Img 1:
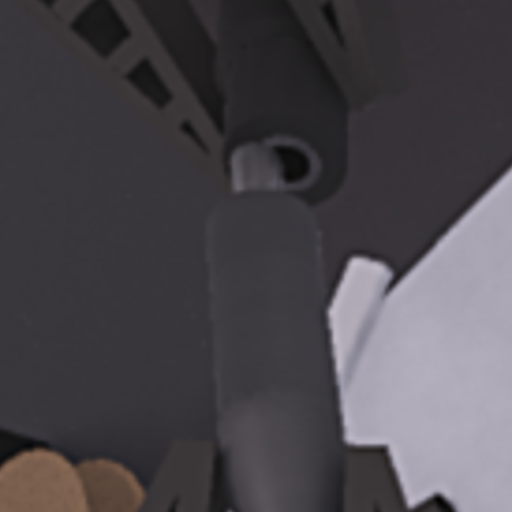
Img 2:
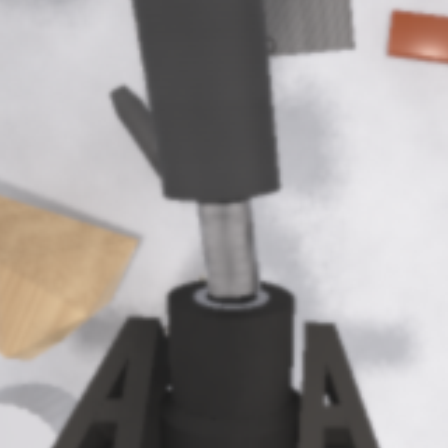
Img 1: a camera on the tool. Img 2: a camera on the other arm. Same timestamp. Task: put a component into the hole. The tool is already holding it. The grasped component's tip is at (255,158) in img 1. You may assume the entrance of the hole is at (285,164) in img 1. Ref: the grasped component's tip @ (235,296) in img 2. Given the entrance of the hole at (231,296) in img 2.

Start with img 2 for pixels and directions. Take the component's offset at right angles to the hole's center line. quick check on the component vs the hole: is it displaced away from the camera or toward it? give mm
toward the camera, 4 mm
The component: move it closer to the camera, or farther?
Farther
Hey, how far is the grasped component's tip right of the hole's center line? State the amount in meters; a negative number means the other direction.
0.000
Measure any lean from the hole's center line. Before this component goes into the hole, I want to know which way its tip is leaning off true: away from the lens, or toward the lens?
Toward the lens
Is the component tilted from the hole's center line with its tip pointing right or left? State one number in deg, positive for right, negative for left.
6
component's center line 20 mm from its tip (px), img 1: (269,295)
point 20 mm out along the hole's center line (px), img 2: (229,107)
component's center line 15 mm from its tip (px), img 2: (217,150)
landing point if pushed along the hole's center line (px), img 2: (235,307)
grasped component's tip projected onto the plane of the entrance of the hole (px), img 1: (255,149)
